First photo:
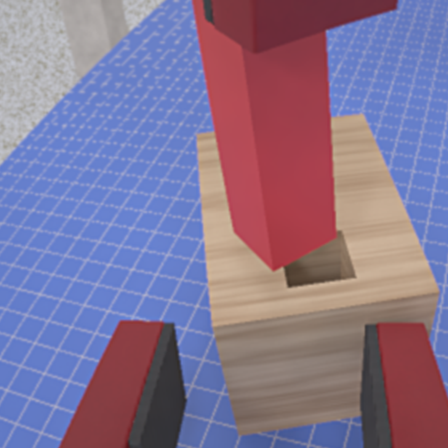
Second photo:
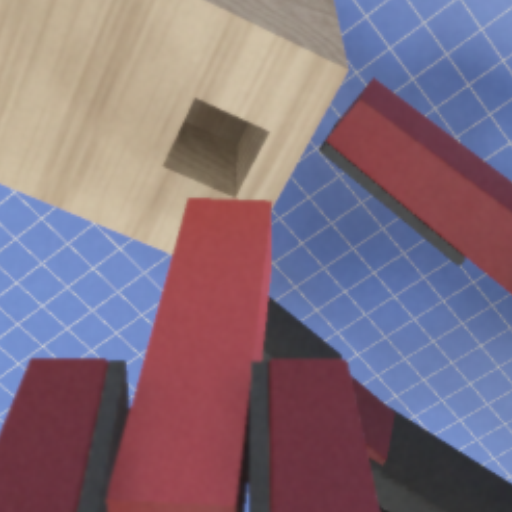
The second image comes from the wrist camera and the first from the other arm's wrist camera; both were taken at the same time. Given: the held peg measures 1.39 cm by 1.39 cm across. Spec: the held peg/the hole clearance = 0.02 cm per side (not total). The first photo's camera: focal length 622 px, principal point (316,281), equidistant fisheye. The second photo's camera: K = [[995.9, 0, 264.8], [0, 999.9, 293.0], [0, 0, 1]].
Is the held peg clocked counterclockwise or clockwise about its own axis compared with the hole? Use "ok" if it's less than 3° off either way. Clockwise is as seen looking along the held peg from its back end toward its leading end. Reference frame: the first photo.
counterclockwise

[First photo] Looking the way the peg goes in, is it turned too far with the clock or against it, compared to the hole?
Against it

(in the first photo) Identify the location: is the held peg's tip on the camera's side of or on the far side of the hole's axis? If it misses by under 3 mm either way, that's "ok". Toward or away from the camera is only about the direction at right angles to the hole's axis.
camera's side

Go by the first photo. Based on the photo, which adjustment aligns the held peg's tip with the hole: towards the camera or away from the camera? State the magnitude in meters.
away, 0.0075 m

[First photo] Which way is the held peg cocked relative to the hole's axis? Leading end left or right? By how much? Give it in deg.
right, 3°

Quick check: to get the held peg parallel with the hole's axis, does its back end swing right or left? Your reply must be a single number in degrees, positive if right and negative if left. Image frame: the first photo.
3

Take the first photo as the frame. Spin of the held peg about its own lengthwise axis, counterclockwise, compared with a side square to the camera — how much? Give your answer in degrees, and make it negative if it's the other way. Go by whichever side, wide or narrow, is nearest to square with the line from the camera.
29

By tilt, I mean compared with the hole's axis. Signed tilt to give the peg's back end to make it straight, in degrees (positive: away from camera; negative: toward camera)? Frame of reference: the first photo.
-3°
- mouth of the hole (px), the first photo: (315,257)
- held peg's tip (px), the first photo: (284,234)
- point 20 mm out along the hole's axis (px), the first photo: (314,184)
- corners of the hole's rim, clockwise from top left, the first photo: (277,239), (341,230), (356,278), (287,288)
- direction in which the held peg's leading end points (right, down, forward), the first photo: [0.06, 0.70, 0.72]
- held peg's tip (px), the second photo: (230,235)
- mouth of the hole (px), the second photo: (215,149)
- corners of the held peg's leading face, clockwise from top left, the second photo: (187,197), (272,200), (271,272), (190,269)
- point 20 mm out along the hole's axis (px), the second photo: (211,202)
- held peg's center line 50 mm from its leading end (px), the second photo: (194,432)
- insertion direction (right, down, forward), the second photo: [-0.01, -0.54, 0.84]
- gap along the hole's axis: 0.0145 m
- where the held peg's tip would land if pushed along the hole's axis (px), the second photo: (232,196)
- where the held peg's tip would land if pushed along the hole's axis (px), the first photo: (287,285)

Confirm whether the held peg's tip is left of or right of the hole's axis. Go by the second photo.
right

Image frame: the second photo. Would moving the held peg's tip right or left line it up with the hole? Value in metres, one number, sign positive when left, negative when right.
0.0035

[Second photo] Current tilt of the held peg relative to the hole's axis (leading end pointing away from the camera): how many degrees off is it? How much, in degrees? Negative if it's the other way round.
-1
